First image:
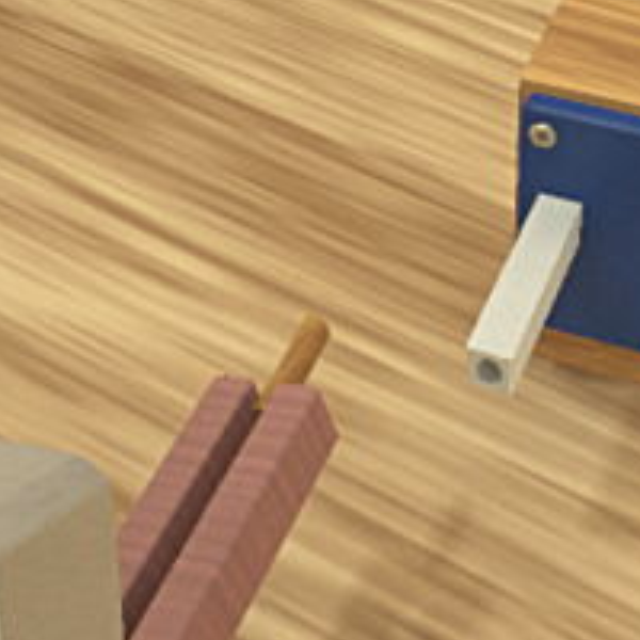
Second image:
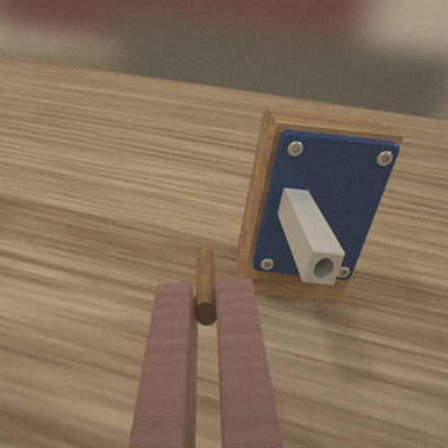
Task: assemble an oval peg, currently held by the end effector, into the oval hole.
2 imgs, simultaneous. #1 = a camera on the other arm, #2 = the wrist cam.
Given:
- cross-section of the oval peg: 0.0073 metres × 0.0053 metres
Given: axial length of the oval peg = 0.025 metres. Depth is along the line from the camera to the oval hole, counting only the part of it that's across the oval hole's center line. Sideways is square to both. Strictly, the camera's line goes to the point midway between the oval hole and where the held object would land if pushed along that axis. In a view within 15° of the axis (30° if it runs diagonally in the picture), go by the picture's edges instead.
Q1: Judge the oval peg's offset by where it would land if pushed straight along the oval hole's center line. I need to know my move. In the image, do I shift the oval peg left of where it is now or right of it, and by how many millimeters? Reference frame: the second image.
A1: Right of it, 32 mm
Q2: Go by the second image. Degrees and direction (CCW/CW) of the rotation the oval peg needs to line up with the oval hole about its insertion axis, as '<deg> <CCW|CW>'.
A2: 12 CW
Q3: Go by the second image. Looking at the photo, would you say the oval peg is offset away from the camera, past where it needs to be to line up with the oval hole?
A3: No
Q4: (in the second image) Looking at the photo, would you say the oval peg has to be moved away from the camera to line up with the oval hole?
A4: Yes
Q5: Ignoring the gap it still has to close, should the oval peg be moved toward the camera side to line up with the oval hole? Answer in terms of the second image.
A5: No
